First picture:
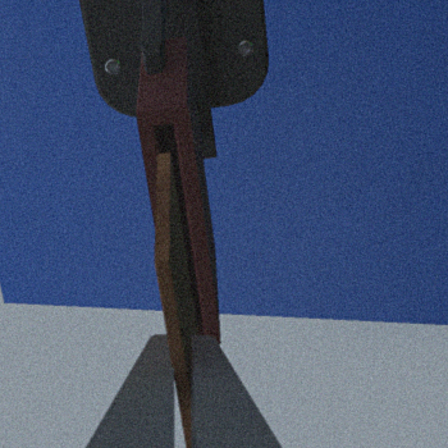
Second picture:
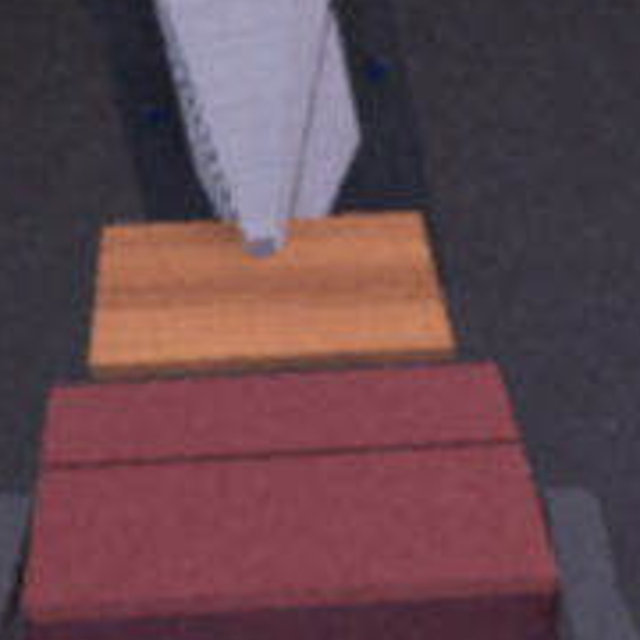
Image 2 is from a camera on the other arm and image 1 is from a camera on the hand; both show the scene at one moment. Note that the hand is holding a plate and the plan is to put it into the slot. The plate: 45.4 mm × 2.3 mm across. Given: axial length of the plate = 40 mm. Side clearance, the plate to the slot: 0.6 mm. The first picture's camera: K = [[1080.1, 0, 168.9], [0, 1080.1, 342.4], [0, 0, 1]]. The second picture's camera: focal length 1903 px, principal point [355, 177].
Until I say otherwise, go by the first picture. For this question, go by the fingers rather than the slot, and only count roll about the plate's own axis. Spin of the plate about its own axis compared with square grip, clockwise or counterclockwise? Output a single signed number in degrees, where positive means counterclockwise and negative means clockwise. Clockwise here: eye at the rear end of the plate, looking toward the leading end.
10

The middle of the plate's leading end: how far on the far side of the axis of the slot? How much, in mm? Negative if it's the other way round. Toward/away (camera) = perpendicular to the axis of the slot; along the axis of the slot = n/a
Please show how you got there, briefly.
The first picture: leading end at [181, 264], slot at [181, 236]
The second picture: leading end at [272, 362], slot at [276, 410]
Let g be the gap along the axis, d the offset away from the first picture's camera, and s the offset to the right in the first picture
s ≈ 0.0 mm
In the first picture it looks 5.3 mm out along the axis: 0.45 g + 0.89 d = 5.3
In the second picture it looks 0.0 mm across the axis (right is positive): 1.0 d + 0.1 s = 0.0
Solving: g = 11.8 mm, d = 0.0 mm
Final answer: 0.0

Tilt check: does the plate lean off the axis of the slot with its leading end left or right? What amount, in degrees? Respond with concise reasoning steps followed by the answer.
Leading end at [181, 264]
30 mm back along its center line: [182, 351]
If it were straight, that would be at [181, 351]
The difference has a component of 0.5 px right
At about 6.04 px/mm, that's 0.5 / 6.04 = 0.1 mm
Its rear end leans asin(0.1 / 30) = 0° that way
Final answer: 0 deg

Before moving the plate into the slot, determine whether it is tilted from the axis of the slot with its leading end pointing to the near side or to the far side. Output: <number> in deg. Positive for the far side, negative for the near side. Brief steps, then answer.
Leading end at [181, 264]
30 mm back along its center line: [182, 351]
If it were straight, that would be at [181, 351]
The difference has a component of 0.0 px to the near side
At about 5.06 px/mm, that's 0.0 / 5.06 = 0.0 mm
Its rear end leans asin(0.0 / 30) = 0° that way
Final answer: 0
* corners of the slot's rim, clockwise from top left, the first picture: [155, 126], [173, 124], [204, 334], [188, 335]
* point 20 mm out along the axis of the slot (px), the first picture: [181, 286]
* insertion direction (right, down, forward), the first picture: [0.01, -0.54, 0.84]
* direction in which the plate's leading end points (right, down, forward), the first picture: [0.00, -0.54, 0.84]
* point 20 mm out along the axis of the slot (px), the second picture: [270, 330]
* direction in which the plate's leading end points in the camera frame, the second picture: [0.08, 0.40, -0.91]
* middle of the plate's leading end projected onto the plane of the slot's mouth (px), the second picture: [276, 410]
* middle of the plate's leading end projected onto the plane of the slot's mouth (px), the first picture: [181, 236]

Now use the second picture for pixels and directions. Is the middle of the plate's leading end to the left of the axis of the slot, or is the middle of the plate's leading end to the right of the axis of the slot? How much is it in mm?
0.0 mm

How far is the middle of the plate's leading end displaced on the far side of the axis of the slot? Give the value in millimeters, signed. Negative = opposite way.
0.0
